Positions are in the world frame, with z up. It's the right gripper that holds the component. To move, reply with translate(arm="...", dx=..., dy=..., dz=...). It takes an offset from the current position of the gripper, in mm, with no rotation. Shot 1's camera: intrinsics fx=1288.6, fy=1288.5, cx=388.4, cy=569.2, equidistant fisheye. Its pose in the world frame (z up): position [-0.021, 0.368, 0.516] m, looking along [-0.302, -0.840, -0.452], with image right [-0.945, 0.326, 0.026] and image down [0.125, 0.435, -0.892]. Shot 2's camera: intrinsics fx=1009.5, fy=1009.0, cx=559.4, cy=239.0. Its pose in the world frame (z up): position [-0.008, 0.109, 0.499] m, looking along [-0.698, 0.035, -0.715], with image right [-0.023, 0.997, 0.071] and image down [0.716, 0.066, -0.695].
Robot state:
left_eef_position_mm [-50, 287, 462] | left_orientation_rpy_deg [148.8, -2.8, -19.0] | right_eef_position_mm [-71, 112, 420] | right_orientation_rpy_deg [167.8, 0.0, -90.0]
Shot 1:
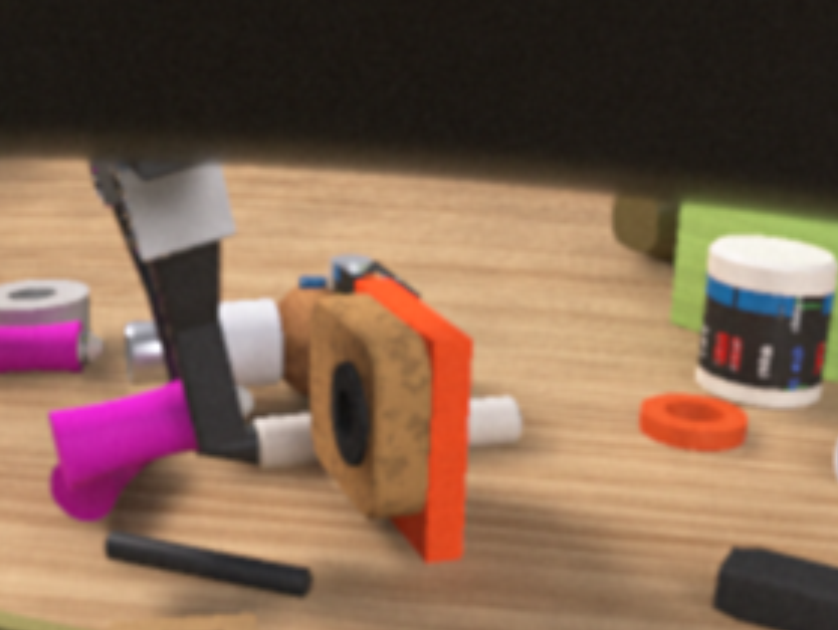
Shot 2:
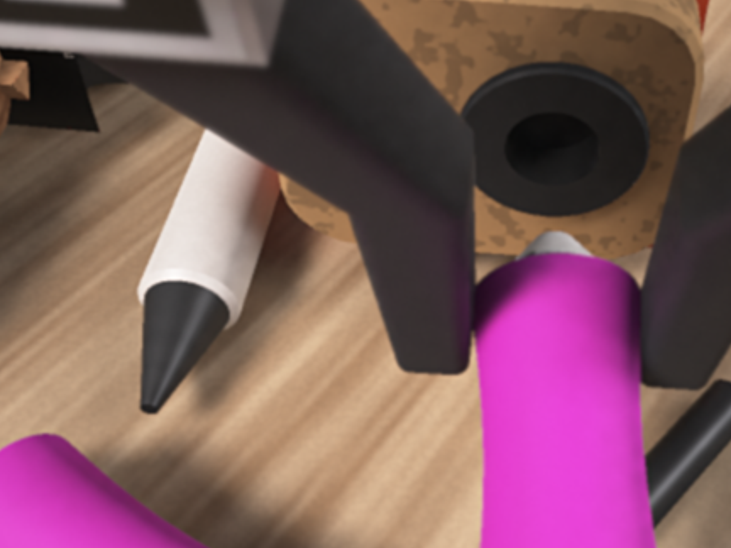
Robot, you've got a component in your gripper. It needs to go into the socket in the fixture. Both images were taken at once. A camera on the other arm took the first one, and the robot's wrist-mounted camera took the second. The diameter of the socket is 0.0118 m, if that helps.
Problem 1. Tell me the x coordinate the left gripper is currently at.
-50 mm
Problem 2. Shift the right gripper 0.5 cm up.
translate(arm="right", dx=0, dy=0, dz=5)
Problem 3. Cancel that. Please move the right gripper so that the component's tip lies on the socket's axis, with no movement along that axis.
translate(arm="right", dx=0, dy=0, dz=-6)
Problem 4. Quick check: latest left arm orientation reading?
[148.8, -2.8, -19.0]
